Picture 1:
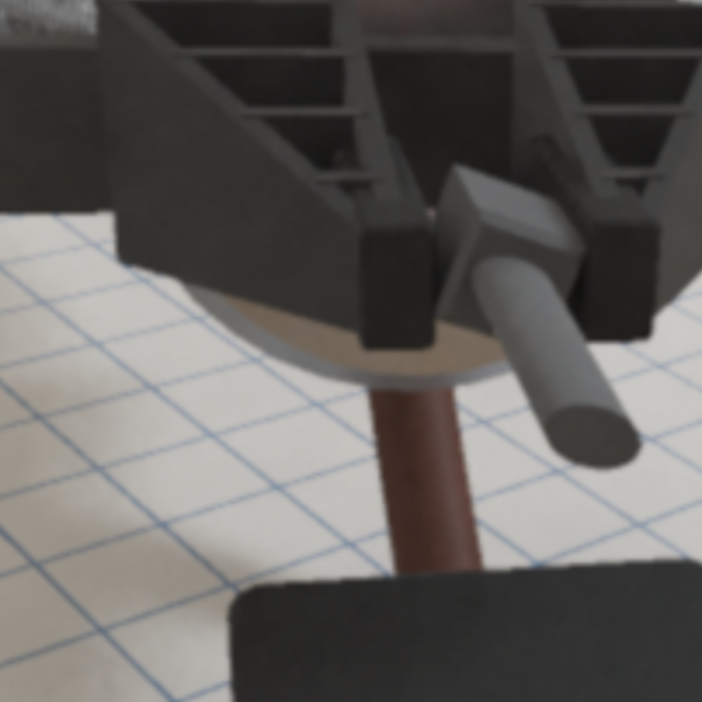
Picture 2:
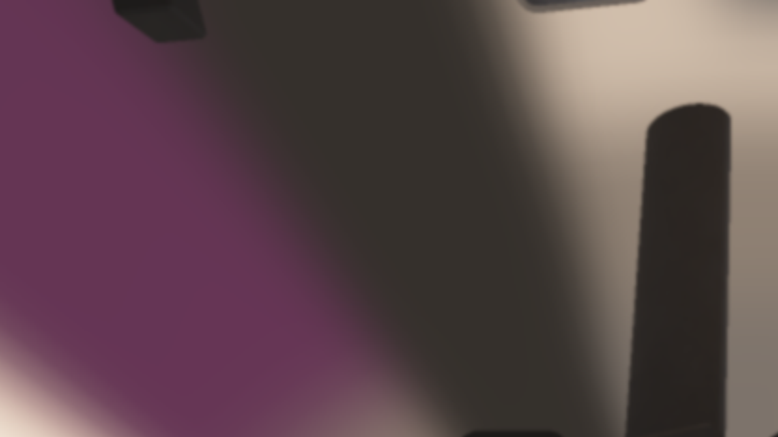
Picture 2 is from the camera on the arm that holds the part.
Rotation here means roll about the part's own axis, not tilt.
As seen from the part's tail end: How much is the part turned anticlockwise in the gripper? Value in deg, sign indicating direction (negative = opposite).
21
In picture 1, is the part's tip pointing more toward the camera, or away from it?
Toward
